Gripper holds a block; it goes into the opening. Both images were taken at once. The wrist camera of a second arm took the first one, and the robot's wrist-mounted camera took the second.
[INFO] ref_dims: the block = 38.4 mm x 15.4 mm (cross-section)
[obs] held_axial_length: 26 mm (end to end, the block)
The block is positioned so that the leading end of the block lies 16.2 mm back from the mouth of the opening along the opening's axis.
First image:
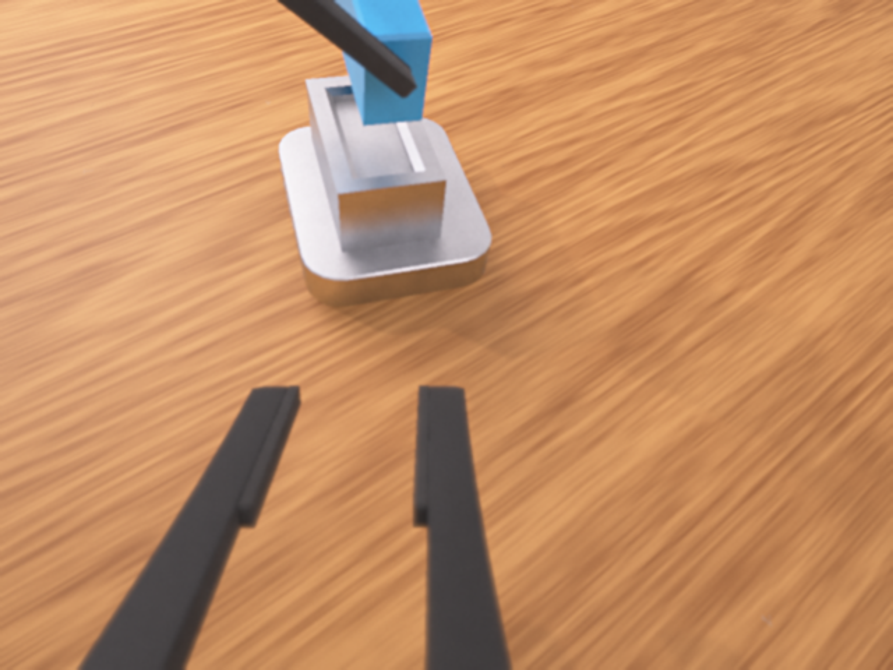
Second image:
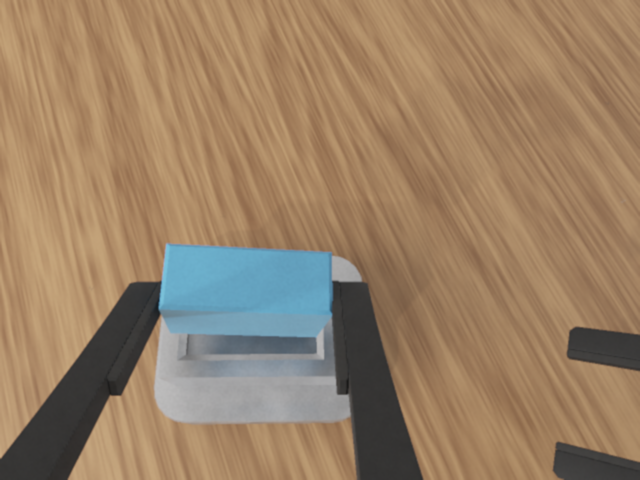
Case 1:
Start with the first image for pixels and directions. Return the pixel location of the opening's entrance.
x=371, y=126

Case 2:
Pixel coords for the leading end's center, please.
x=376, y=74

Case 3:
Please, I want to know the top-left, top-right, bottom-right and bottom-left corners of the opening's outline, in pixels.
x=331, y=90, x=383, y=85, x=416, y=166, x=358, y=173

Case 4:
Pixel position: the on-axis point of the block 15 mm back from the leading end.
x=379, y=24

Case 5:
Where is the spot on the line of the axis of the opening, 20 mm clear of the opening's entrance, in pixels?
x=371, y=61

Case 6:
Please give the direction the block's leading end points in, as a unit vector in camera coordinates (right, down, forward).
[-0.13, 0.48, 0.87]

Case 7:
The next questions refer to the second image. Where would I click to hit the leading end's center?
x=246, y=307

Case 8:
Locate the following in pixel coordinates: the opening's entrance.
x=251, y=326

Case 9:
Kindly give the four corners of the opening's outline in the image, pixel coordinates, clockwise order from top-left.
x=188, y=300, x=316, y=299, x=317, y=352, x=184, y=353

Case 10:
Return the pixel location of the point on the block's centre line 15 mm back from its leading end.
x=248, y=292

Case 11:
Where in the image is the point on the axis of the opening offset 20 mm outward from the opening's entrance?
x=243, y=309

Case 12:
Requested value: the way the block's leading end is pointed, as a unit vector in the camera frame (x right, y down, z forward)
[-0.16, 0.38, 0.91]

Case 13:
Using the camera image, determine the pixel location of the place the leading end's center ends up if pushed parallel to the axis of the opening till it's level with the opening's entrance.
x=252, y=321

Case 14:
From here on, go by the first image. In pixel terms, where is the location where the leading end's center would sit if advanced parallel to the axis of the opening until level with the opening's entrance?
x=376, y=126

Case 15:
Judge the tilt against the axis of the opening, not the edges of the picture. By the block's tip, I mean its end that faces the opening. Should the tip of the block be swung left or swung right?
It should be swung right.

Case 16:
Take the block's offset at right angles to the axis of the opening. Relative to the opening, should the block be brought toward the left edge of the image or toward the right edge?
It should be brought toward the left edge.

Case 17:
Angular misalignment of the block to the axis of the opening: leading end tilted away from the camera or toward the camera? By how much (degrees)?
8.0° away

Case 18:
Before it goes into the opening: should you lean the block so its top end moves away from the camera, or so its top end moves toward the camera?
away

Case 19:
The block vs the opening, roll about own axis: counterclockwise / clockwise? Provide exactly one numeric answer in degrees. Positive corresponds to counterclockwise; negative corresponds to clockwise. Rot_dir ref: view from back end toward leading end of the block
-0.3

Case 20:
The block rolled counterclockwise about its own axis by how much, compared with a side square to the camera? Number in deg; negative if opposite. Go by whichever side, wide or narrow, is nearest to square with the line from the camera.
14.0

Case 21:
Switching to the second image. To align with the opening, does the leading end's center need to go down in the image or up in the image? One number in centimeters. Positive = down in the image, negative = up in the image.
0.1

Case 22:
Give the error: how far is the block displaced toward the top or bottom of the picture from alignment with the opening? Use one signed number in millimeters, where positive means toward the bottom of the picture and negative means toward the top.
-1 mm
